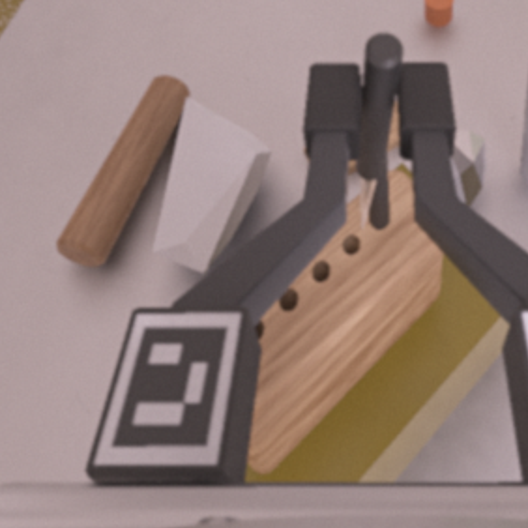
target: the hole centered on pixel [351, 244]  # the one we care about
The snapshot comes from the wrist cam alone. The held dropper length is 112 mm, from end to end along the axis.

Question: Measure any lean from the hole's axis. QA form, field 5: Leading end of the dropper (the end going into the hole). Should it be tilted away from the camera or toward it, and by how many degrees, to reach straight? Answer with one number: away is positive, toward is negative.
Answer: -9°
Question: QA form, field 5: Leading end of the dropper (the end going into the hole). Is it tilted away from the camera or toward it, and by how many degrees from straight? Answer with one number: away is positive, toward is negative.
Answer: 9°
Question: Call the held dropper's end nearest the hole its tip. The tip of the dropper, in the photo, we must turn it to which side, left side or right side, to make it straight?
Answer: right
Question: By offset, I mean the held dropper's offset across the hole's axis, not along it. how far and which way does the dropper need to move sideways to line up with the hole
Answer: 4.4 mm left
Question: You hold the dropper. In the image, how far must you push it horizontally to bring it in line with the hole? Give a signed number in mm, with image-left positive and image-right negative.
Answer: +4.4 mm
